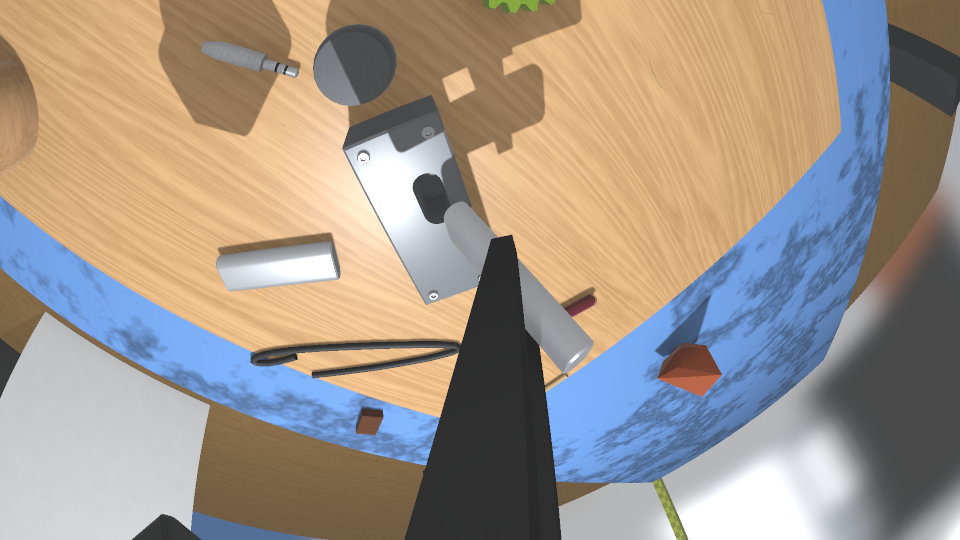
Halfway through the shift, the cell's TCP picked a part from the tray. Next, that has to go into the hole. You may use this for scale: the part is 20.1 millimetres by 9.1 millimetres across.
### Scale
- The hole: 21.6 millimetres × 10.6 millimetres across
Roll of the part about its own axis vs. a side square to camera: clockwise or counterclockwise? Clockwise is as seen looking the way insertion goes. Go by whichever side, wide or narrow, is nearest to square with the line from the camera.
clockwise

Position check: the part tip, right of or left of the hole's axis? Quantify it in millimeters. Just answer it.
right, 6.2 mm

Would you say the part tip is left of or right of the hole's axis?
right

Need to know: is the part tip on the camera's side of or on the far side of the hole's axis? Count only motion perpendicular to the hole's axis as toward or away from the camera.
far side

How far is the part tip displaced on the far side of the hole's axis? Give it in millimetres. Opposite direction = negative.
+3.6

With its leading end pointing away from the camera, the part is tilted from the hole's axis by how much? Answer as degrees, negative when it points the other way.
-19

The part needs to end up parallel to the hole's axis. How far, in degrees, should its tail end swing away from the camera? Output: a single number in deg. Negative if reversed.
-19

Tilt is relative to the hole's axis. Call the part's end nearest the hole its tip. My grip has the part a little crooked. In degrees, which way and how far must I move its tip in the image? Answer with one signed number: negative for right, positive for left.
-21°

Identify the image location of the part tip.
(457, 221)

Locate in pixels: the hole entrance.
(432, 199)

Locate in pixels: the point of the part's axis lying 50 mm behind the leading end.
(557, 335)

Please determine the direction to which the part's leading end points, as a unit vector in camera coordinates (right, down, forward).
[-0.58, -0.68, 0.45]

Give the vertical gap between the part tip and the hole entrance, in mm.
12.3 mm

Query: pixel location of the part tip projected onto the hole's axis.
(437, 217)

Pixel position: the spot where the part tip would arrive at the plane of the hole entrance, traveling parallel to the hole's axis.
(451, 203)
